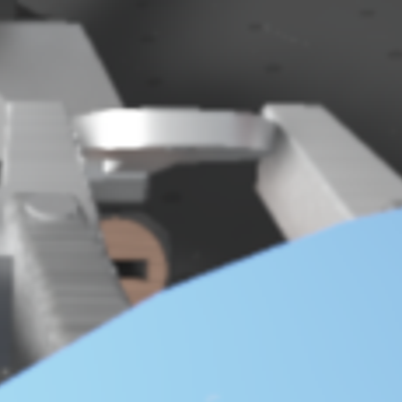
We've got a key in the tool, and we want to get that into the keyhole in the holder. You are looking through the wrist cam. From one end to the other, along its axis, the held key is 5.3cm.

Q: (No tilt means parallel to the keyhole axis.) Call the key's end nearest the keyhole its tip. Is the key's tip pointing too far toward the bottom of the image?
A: Yes
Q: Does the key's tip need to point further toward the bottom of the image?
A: No
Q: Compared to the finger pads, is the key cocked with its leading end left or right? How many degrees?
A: Right, 2°
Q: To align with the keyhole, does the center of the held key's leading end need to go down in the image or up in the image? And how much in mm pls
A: Down, 16 mm
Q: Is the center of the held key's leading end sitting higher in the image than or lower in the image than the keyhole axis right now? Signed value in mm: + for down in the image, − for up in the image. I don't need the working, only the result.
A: -16
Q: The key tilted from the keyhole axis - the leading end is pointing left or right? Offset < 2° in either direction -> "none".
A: none
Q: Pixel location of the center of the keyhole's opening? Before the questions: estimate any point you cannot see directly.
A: [116, 269]
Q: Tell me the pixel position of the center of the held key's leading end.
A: [120, 164]
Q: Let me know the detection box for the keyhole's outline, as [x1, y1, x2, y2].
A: [85, 257, 148, 280]
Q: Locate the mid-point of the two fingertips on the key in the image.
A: [162, 147]
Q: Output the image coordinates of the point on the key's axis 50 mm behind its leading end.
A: [182, 130]
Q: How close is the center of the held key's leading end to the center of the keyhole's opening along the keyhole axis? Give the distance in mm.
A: Unclear from nearly end-on: about 0 to 8 mm. A side view would help.
